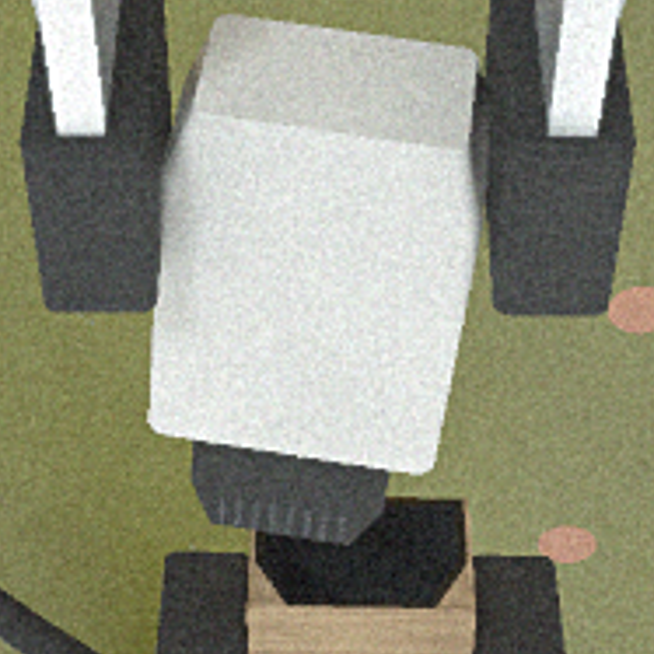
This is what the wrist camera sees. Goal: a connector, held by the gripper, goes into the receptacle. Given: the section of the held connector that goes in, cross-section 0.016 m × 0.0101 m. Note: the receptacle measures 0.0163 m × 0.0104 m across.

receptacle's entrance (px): x=360, y=551
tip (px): x=287, y=488
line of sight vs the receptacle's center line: 40°
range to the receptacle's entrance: 17.3 cm
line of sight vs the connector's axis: 39°
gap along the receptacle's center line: 8 mm
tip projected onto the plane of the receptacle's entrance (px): x=288, y=550

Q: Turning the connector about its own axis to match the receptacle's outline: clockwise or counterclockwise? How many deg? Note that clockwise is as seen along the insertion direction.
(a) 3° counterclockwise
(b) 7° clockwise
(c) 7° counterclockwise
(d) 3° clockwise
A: c

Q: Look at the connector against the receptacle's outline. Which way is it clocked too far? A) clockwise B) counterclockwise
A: A

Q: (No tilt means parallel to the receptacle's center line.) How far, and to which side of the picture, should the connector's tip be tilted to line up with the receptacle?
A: 5° to the right

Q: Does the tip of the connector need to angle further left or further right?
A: Further right

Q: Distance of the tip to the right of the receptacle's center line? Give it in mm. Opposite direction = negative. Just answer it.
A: -6

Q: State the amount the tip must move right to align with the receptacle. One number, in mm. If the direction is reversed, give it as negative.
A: 6

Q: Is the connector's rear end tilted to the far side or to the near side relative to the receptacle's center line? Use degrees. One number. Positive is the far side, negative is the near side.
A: -3

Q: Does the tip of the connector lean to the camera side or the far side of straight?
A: It leans to the far side, by 3°.

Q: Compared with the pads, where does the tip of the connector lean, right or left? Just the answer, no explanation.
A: left
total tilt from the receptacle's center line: 6°
